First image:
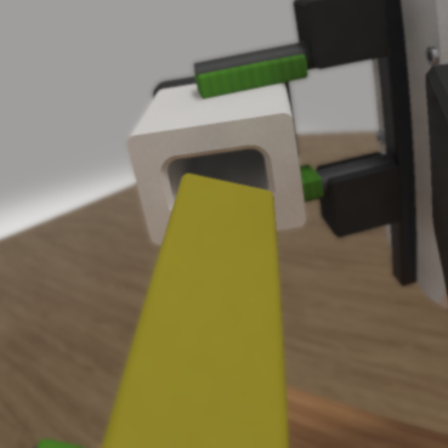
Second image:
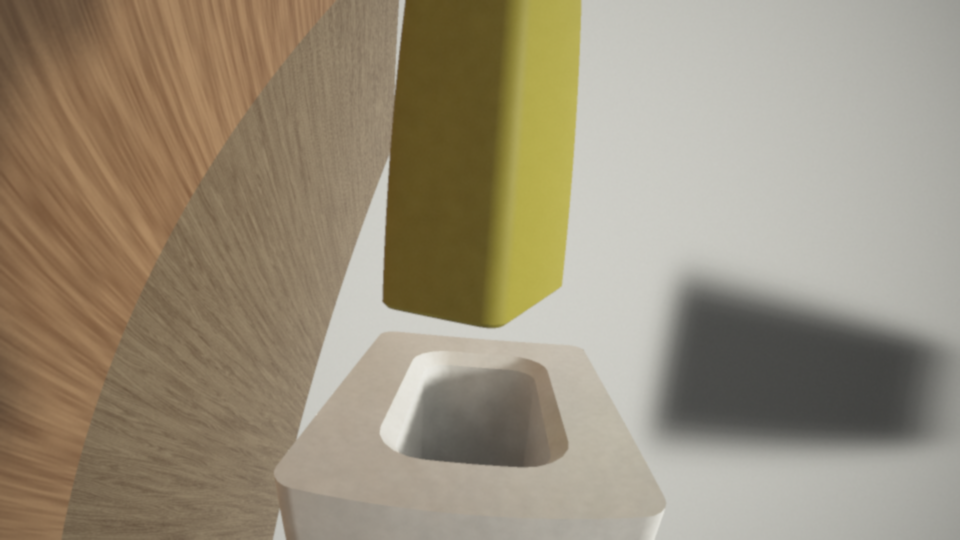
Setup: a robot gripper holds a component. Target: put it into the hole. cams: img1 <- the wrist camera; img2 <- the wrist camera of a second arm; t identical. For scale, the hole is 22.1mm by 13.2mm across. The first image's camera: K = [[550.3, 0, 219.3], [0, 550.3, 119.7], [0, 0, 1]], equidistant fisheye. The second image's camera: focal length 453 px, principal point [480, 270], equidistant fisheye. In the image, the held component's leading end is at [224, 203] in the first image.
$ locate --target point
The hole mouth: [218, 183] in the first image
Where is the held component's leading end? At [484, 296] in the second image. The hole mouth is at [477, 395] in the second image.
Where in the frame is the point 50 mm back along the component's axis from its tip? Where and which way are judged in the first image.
[203, 376]
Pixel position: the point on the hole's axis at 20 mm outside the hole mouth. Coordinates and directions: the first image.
[211, 226]
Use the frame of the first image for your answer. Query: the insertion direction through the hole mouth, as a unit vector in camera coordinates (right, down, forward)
[0.06, -0.30, 0.95]
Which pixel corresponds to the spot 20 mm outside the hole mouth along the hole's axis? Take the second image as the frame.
[493, 191]
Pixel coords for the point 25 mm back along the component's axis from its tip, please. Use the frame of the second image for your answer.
[505, 20]
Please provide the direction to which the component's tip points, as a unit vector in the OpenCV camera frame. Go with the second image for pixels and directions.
[-0.07, 0.98, 0.16]
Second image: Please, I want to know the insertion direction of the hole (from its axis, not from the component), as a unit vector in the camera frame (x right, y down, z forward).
[-0.07, 0.98, 0.16]
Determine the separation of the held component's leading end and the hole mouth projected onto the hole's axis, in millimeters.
11 mm
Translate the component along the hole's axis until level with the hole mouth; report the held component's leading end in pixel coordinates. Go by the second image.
[476, 404]
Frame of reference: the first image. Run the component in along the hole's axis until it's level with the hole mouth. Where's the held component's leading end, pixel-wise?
[226, 182]
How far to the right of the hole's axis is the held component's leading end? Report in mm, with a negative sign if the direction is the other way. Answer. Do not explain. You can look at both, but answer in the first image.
2
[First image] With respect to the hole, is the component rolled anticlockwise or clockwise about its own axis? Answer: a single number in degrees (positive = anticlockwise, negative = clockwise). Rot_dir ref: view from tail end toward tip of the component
-22
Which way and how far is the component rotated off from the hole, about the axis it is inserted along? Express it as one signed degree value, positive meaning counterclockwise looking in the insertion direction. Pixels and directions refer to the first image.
-22°
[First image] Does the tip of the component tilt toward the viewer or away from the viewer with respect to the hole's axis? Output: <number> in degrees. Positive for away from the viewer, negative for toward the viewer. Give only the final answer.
0
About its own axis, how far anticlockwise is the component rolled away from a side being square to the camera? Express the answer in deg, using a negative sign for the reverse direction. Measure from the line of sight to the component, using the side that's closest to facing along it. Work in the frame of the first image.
-6
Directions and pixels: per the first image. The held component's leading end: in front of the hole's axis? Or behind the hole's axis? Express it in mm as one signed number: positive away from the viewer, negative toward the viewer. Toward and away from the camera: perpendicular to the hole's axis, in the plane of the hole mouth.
0
